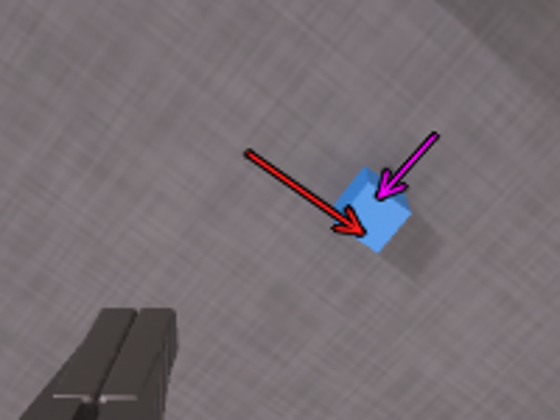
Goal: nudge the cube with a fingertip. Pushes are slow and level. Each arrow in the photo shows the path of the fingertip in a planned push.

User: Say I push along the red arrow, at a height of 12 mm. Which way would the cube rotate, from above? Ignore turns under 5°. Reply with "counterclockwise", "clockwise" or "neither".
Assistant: counterclockwise
